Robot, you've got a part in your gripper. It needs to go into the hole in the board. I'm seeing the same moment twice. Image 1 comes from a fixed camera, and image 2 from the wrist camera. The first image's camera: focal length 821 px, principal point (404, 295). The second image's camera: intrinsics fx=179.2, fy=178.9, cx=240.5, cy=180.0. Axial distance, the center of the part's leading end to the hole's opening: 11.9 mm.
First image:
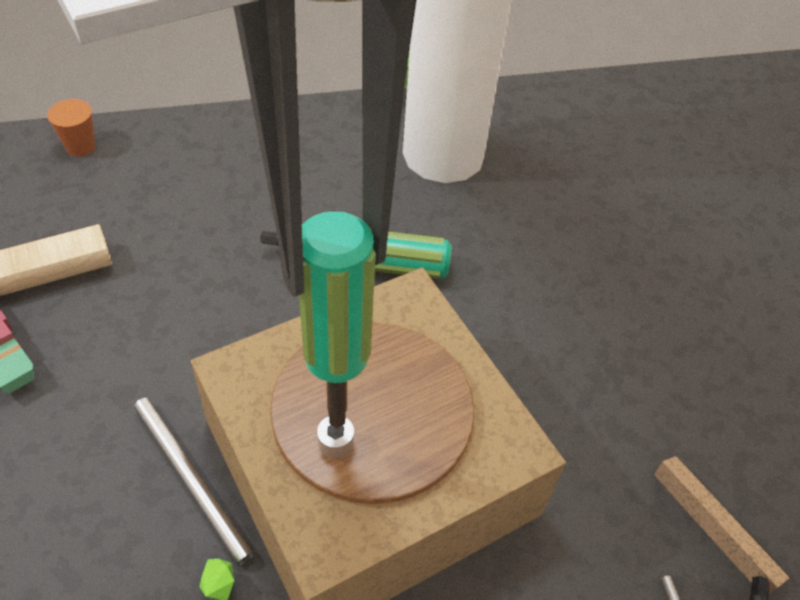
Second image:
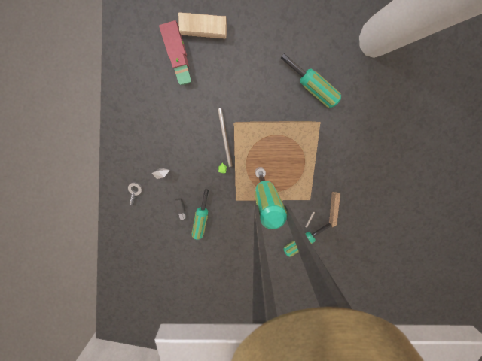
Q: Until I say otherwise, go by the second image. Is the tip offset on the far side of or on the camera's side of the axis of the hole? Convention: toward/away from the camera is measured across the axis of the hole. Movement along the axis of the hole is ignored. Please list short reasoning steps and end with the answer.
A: The second image: tip at (261, 177), hole at (260, 173)
The first image: tip at (337, 420), hole at (335, 431)
Let g be the gap along the axis, d the offset away from the second image's camera, and s the offset to the right in the second image
s ≈ -0.5 mm
In the second image it looks 5.4 mm out along the axis: 0.32 g + 0.95 d = 5.4
In the first image it looks 4.3 mm out along the axis: 0.48 g - 0.64 d + 0.59 s = 4.3
Solving: g = 11.8 mm, d = 1.7 mm
So: far side
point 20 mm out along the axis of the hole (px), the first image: (335, 407)
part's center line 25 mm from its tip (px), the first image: (337, 388)
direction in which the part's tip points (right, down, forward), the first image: [-0.06, 0.62, 0.78]
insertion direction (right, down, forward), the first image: [-0.06, 0.62, 0.78]
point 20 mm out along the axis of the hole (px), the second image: (261, 177)
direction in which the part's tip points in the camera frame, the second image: [0.01, -0.34, 0.94]
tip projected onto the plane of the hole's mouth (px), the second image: (260, 174)
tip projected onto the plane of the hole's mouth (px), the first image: (337, 434)
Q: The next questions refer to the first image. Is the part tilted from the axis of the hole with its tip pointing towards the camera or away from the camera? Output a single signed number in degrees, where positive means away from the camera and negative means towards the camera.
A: 0
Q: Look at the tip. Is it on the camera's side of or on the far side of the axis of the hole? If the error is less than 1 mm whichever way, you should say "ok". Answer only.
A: camera's side
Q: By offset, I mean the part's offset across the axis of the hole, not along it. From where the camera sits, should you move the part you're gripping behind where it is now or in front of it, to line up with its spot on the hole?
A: Behind
